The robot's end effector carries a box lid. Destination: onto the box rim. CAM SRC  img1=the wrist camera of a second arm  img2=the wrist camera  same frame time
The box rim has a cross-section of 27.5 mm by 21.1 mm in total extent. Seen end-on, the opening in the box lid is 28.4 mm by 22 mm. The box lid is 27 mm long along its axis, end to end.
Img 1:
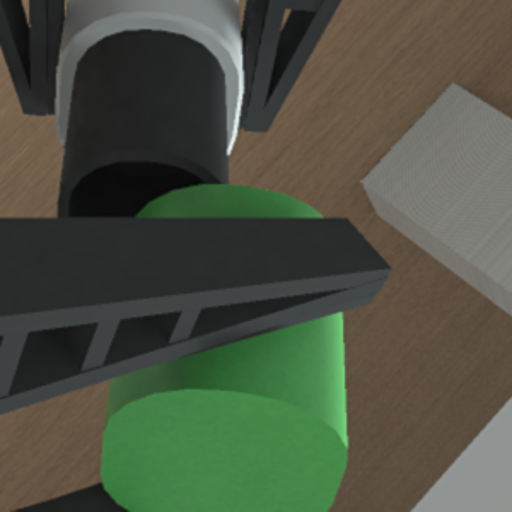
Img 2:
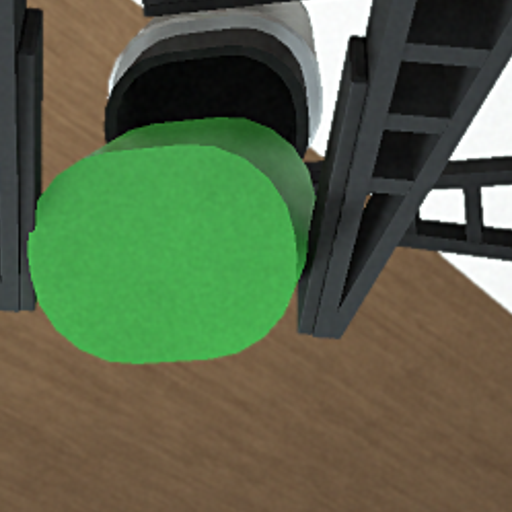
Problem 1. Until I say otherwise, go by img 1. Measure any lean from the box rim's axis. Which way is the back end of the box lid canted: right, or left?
It's canted left.
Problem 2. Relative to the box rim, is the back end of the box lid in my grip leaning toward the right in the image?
No
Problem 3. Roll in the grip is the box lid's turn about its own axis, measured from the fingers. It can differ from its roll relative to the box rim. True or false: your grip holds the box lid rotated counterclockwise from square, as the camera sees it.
True
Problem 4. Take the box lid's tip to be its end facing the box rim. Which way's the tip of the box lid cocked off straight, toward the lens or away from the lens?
Toward
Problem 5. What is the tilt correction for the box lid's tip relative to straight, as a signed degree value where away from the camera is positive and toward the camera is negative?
+6°
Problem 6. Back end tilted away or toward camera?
away
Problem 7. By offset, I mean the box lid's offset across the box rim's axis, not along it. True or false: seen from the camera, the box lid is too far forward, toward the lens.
False
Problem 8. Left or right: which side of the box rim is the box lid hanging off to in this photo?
right
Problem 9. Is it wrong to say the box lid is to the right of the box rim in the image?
No
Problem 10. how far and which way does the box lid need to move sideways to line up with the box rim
10.9 mm left
